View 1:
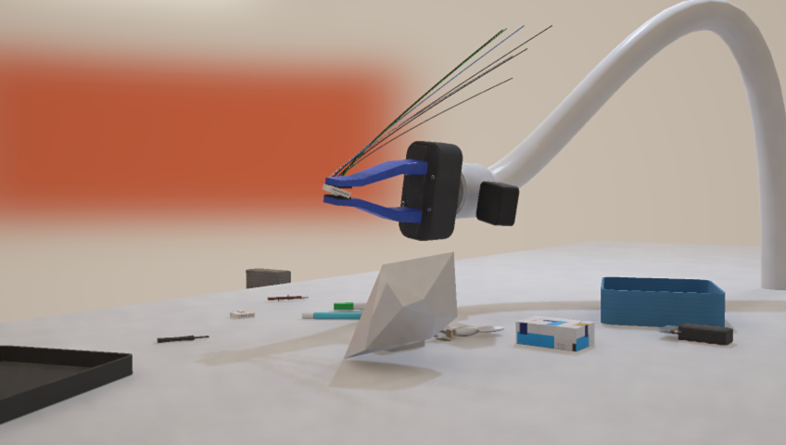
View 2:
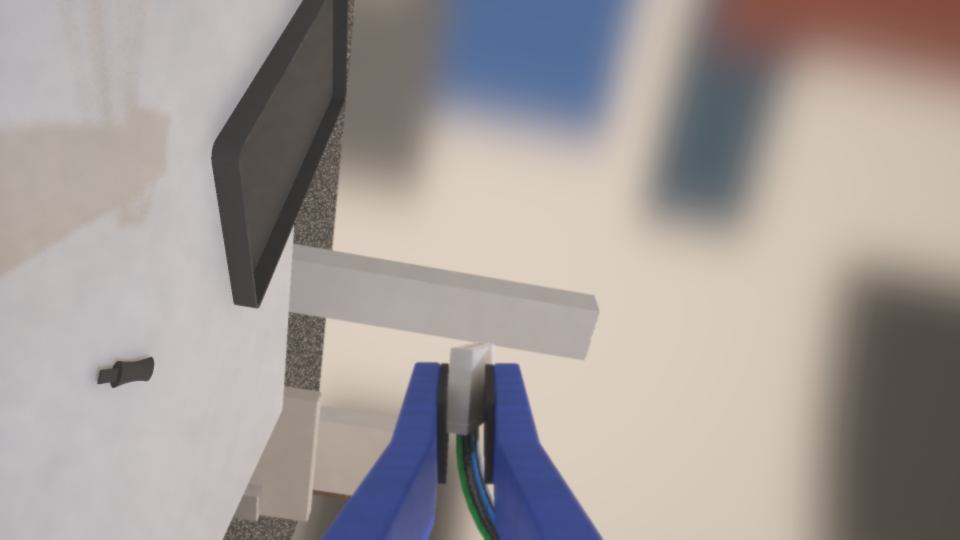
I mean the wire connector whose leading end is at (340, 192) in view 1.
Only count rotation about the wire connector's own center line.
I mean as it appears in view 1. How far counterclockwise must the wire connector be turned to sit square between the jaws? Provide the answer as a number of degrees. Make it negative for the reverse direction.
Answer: +15
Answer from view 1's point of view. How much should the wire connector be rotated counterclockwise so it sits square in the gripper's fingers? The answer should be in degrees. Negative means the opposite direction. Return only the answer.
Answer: +15
